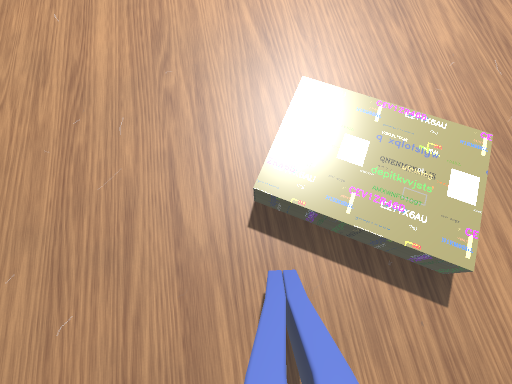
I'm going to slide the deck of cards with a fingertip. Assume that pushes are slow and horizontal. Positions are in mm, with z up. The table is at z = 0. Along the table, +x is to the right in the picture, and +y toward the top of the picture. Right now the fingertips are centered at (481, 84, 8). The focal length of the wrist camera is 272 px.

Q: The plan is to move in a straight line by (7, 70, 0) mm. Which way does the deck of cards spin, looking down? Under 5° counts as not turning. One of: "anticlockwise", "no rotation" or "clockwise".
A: clockwise
